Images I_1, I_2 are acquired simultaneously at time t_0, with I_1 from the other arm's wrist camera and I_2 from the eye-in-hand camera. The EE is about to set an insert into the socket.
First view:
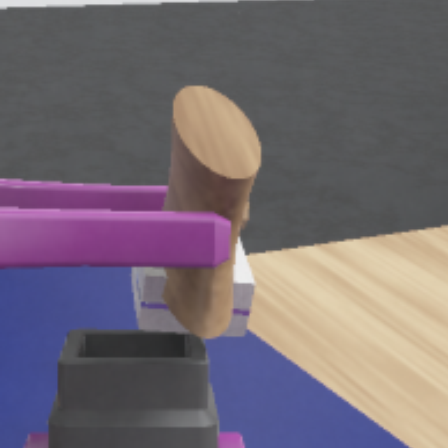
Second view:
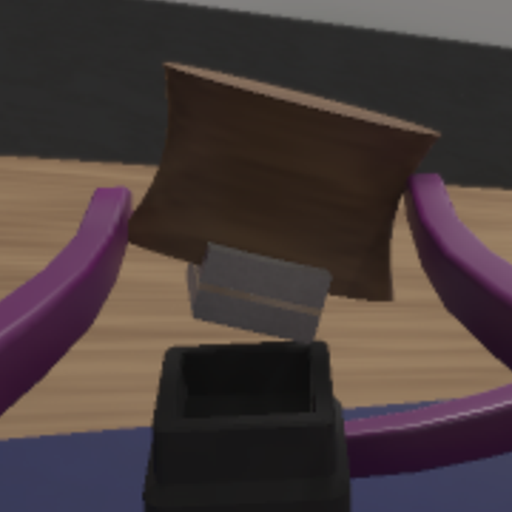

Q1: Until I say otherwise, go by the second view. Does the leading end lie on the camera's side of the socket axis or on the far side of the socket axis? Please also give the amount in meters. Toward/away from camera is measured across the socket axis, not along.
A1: Far side, 0.008 m
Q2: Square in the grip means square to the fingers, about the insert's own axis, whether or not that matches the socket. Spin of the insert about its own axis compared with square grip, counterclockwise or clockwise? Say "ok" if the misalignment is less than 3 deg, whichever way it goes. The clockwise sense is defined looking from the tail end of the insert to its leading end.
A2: Counterclockwise
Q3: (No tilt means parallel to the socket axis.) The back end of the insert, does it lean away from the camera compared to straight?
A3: Yes
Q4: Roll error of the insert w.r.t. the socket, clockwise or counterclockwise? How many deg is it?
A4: Counterclockwise, 6 deg
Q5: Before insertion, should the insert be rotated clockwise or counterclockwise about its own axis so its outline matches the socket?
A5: Clockwise
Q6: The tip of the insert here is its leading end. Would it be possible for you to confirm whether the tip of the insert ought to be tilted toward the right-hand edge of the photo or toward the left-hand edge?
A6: It ought to be tilted toward the right-hand edge.
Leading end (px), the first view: [185, 307]
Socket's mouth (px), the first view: [134, 344]
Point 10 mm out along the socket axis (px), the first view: [134, 278]
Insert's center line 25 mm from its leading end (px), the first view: [211, 150]
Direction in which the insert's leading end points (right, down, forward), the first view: [-0.13, 0.89, 0.44]
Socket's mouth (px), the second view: [245, 380]
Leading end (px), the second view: [245, 311]
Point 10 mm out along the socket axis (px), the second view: [241, 304]
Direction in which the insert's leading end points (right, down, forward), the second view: [-0.27, 0.96, 0.04]
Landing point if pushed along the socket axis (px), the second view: [247, 352]
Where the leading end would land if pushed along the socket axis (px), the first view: [185, 344]
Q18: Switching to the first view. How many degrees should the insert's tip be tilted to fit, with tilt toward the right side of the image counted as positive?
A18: 7°
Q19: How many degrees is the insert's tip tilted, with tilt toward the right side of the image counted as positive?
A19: -7°
